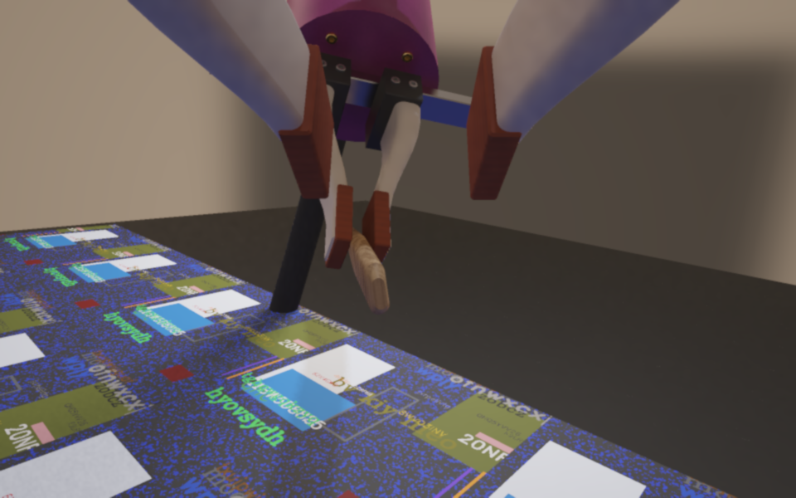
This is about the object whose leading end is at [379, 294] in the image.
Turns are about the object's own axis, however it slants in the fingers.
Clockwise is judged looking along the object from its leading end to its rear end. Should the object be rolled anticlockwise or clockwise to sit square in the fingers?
Clockwise

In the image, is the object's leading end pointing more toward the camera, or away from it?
Toward
